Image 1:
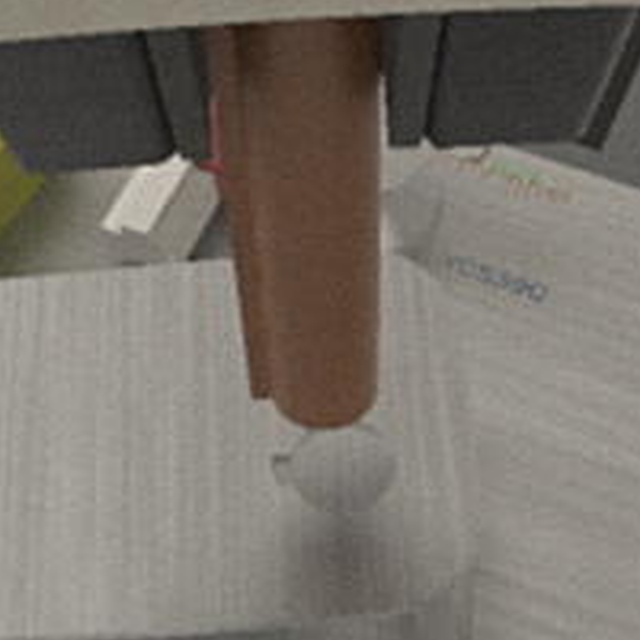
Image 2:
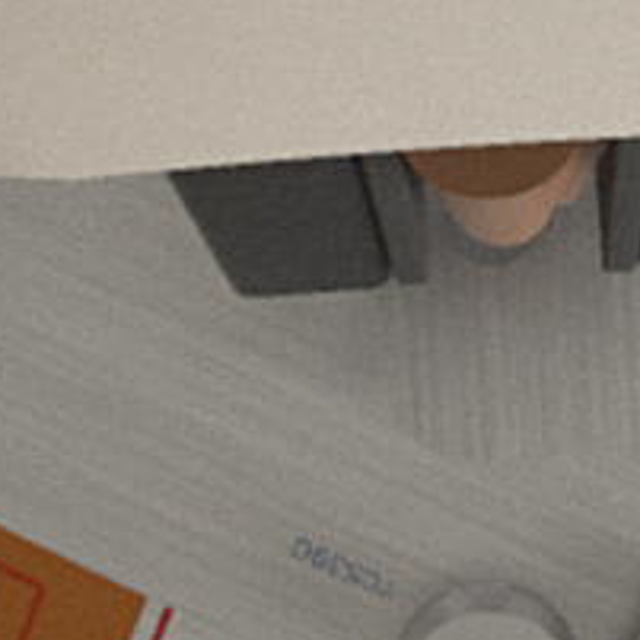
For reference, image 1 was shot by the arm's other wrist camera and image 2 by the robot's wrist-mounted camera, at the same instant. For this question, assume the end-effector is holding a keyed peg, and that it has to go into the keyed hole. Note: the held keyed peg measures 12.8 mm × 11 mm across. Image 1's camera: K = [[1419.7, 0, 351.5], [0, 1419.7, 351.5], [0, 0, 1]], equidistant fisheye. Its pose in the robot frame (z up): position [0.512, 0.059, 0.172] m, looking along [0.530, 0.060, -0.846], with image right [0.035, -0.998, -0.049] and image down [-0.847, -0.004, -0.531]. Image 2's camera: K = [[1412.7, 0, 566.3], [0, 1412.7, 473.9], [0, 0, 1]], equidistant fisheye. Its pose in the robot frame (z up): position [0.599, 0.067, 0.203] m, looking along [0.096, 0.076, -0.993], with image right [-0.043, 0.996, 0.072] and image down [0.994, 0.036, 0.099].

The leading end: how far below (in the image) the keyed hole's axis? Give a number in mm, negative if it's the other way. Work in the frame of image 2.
-0.8
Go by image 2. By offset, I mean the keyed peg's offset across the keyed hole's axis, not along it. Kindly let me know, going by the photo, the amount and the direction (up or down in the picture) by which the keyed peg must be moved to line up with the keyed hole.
Down, 0.8 mm
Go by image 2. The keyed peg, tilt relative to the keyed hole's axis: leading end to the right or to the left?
right
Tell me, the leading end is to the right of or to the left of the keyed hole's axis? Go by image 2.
right
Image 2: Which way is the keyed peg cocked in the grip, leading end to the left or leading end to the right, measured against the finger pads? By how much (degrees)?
0°
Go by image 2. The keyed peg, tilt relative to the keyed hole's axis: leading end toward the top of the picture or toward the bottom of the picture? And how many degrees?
up, 2°
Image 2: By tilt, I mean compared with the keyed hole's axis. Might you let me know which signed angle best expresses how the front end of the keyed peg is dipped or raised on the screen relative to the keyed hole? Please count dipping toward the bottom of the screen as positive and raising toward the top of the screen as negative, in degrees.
-2°
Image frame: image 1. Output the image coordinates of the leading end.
[324, 383]
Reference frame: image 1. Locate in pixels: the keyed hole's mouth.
[342, 464]
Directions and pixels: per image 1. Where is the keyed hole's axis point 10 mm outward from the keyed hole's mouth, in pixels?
[336, 420]
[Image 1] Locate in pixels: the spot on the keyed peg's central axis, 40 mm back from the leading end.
[309, 101]
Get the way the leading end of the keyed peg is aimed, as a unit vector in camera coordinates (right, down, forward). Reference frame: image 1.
[0.01, 0.56, 0.83]
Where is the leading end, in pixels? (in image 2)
[502, 195]
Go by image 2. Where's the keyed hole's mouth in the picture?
[492, 216]
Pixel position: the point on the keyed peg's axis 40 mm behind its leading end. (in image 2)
[497, 159]
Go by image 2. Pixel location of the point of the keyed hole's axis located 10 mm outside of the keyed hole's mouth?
[493, 209]
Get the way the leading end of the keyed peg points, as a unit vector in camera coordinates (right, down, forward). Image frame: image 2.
[-0.04, -0.13, 0.99]
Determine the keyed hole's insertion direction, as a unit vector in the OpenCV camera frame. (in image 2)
[-0.07, -0.10, 0.99]
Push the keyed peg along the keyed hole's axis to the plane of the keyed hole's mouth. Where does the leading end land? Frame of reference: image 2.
[498, 210]
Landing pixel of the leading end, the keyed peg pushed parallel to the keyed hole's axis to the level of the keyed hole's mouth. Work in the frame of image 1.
[335, 470]
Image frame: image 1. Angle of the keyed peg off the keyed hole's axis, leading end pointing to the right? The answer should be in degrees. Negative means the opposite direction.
-2
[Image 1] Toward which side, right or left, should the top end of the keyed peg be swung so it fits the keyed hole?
left
